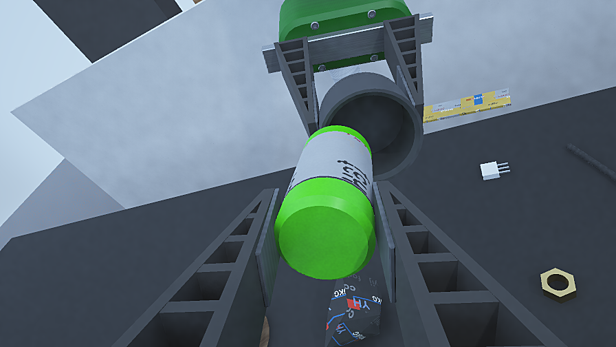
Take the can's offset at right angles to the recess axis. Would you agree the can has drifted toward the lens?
No

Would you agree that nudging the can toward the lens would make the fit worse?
No

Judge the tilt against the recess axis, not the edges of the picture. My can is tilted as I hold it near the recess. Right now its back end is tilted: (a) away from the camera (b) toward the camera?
b

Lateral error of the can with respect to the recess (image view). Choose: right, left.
Left

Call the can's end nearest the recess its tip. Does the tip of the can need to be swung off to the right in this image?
No.
